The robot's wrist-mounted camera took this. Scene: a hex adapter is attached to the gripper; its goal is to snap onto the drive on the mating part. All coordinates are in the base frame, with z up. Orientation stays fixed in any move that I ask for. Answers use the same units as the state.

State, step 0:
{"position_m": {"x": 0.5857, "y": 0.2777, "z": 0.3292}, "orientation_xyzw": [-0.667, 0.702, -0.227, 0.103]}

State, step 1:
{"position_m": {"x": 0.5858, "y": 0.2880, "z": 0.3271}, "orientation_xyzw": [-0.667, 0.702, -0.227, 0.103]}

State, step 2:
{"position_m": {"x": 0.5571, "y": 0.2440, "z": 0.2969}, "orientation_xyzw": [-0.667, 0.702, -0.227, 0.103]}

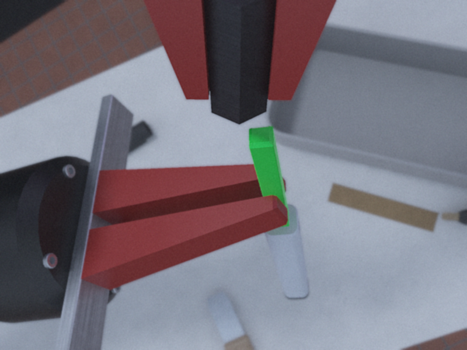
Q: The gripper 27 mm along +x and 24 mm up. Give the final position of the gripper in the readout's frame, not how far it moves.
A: {"x": 0.5841, "y": 0.2440, "z": 0.3209}

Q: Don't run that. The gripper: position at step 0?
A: {"x": 0.5857, "y": 0.2777, "z": 0.3292}
